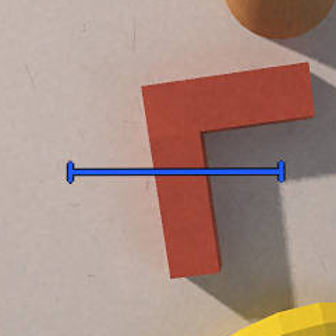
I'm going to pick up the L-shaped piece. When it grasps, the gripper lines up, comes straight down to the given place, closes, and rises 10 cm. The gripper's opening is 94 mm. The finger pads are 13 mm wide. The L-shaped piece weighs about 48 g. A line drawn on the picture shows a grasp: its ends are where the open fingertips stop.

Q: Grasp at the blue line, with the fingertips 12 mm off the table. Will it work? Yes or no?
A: Yes
